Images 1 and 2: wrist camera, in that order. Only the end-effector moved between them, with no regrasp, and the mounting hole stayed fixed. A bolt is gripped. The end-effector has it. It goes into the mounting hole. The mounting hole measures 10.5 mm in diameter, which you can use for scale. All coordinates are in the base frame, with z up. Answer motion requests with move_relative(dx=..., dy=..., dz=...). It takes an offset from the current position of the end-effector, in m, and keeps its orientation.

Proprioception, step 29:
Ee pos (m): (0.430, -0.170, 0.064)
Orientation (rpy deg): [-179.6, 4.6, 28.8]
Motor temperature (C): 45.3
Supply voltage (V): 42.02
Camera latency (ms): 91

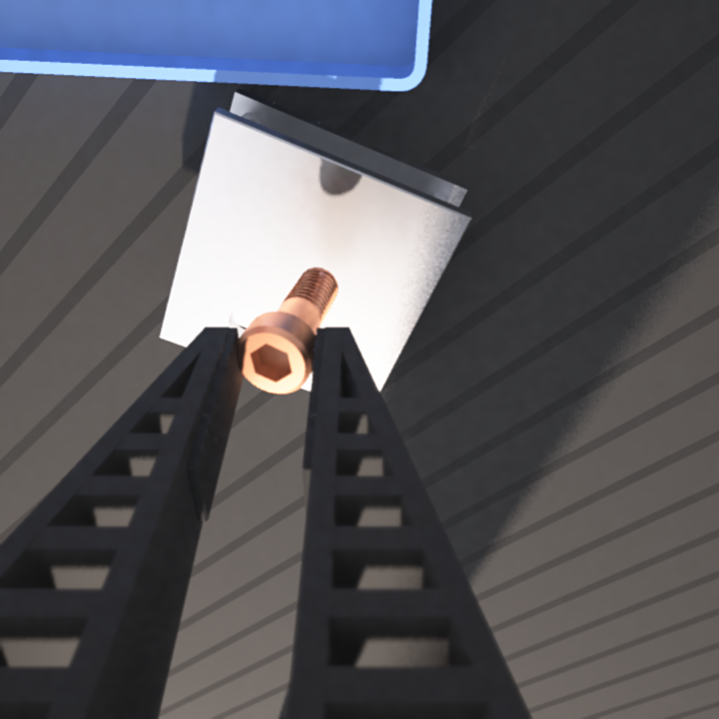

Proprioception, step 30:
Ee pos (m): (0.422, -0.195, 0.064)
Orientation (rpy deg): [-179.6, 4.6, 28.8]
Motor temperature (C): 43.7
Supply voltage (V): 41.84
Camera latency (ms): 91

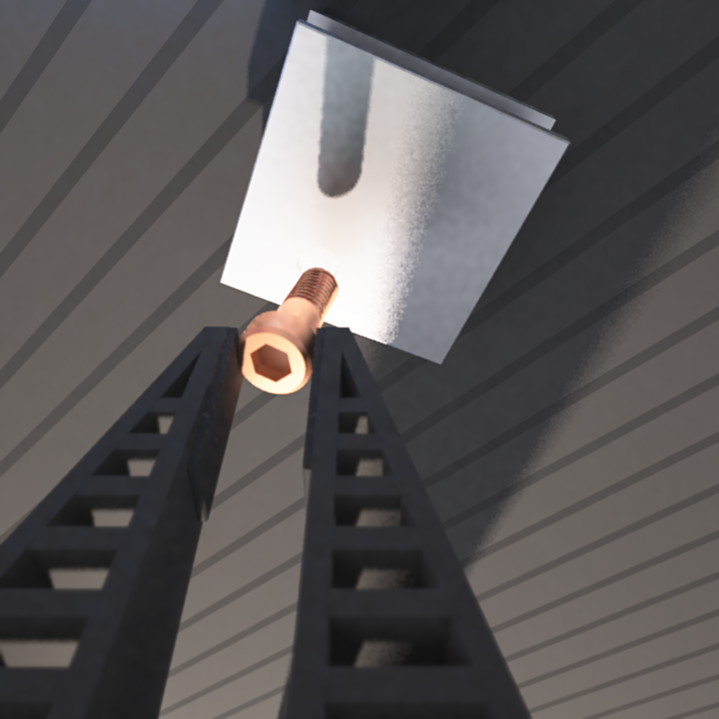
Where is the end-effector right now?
(0.422, -0.195, 0.064)

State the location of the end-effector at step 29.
(0.430, -0.170, 0.064)

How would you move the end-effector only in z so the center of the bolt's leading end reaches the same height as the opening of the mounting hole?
move_relative(dx=0.000, dy=0.000, dz=-0.010)

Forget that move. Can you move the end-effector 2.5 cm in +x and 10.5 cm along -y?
move_relative(dx=0.025, dy=-0.105, dz=0.000)
